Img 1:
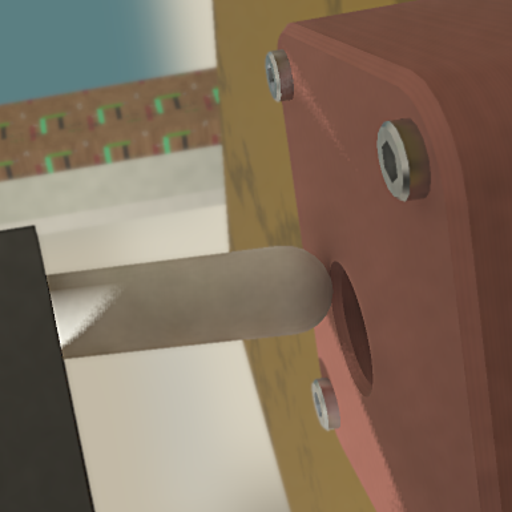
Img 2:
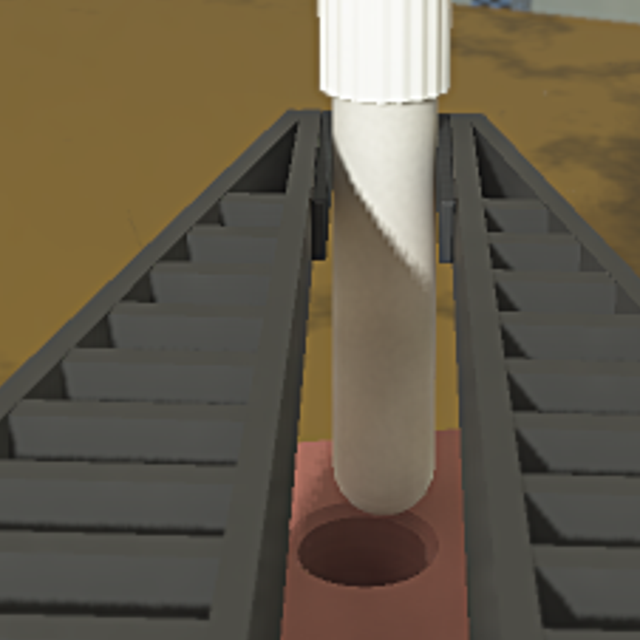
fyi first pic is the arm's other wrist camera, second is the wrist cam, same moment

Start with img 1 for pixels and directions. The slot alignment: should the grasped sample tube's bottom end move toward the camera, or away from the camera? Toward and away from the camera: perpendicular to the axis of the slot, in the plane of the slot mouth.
Toward

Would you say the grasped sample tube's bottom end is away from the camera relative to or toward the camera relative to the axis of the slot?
Away

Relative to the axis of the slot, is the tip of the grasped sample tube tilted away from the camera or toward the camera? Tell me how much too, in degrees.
Toward, 5°

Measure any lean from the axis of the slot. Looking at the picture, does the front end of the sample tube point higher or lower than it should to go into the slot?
lower

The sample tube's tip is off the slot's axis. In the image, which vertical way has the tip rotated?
Down

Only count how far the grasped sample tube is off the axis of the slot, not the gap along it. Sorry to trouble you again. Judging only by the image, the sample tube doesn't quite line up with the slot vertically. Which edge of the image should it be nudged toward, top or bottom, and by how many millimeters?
Bottom, 4.3 mm

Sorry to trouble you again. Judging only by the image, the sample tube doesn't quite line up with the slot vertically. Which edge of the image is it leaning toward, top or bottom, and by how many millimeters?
Top, 4.3 mm
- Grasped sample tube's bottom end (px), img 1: (331, 284)
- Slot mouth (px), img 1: (349, 327)
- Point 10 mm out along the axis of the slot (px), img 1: (244, 344)
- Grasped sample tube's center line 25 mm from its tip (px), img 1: (82, 313)
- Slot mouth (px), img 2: (362, 542)
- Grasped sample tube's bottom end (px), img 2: (383, 509)
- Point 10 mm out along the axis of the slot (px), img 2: (364, 433)
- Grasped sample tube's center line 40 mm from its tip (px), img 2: (384, 52)
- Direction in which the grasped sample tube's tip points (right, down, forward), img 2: [0.00, 0.99, 0.13]
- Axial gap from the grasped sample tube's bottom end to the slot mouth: 0.2 mm
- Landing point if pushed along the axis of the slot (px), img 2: (383, 511)
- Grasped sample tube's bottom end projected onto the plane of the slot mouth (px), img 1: (333, 284)
